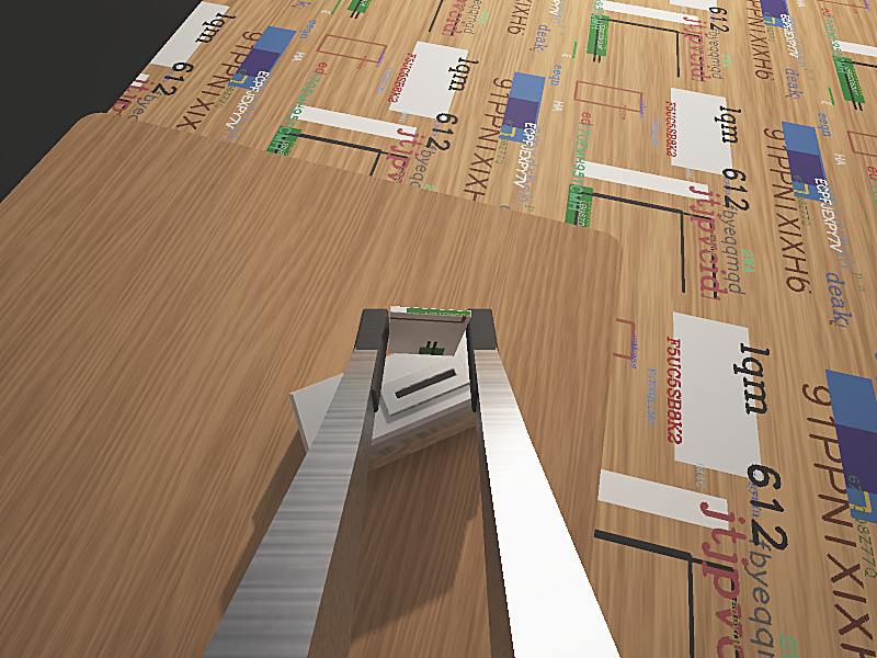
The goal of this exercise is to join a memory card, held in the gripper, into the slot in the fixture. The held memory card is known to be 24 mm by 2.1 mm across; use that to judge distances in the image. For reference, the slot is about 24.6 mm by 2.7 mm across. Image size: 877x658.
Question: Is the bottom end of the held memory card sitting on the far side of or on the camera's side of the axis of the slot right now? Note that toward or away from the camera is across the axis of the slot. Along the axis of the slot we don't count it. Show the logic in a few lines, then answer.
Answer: Bottom at [421, 352], slot at [425, 383]
Gap along the axis ≈ 14.2 mm
Pushed straight in, it lands at [421, 365]
Its miss has a component of 17.6 px away from the camera
Scale that way ≈ 2.43 px/mm
Offset = 17.6 / 2.43 = 7.2 mm
Answer: far side

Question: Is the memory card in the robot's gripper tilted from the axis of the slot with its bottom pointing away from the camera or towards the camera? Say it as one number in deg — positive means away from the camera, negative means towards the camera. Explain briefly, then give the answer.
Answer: Bottom at [421, 352]
30 mm back along its center line: [430, 314]
If it were straight, that would be at [421, 314]
The difference has a component of 0.1 px towards the camera
At about 2.97 px/mm, that's 0.1 / 2.97 = 0.0 mm
Its back end leans asin(0.0 / 30) = 0° that way
Answer: 0

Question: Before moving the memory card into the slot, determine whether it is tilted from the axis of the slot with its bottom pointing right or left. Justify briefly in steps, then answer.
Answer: Bottom at [421, 352]
30 mm back along its center line: [430, 314]
If it were straight, that would be at [421, 314]
The difference has a component of 8.9 px right
At about 3.34 px/mm, that's 8.9 / 3.34 = 2.7 mm
Its back end leans asin(2.7 / 30) = 5° that way, so its bottom points left
Answer: left

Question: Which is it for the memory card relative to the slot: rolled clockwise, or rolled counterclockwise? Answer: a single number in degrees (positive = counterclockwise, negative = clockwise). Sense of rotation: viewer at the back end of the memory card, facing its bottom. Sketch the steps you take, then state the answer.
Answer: Across its bottom, its midline runs from [388, 350] to [453, 353]
Matched to the slot, that would run from [390, 363] to [451, 341]
So it's rolled about 23° clockwise
Answer: -23
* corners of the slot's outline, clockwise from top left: [394, 392], [453, 368], [456, 374], [397, 398]
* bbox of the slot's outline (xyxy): [394, 368, 456, 398]
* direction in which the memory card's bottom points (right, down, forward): [-0.13, 0.42, 0.90]
